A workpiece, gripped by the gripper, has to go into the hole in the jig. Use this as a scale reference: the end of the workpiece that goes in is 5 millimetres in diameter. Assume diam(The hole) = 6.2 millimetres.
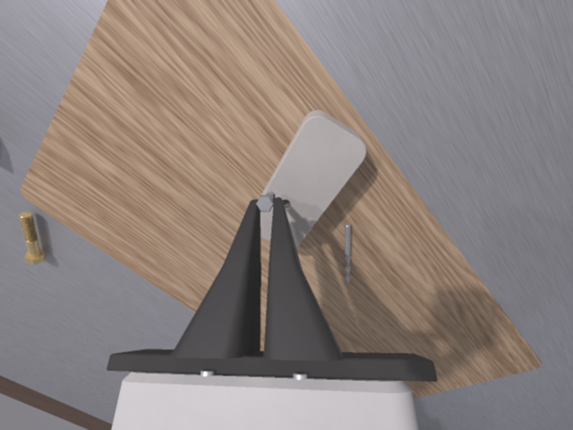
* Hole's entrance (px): (285, 204)
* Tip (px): (271, 195)
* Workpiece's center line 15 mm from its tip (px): (267, 201)
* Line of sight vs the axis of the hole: 29.4 degrees
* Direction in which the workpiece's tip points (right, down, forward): [0.08, -0.27, 0.96]
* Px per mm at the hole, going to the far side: 1.4
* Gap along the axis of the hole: 11 mm
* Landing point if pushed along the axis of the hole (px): (273, 187)
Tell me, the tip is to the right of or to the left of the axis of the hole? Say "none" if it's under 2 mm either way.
Left
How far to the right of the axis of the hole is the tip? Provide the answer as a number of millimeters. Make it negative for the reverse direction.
-10
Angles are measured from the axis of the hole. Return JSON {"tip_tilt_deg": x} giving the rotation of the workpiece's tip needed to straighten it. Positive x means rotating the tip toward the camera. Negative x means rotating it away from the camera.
{"tip_tilt_deg": 15.2}
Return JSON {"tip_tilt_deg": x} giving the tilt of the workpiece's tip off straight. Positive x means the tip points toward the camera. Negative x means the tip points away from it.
{"tip_tilt_deg": -15.2}
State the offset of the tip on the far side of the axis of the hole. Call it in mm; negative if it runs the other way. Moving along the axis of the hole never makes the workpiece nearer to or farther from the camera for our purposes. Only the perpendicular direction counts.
-9
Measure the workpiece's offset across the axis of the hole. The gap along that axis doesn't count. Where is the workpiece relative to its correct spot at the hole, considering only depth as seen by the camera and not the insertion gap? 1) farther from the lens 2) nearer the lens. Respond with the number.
2
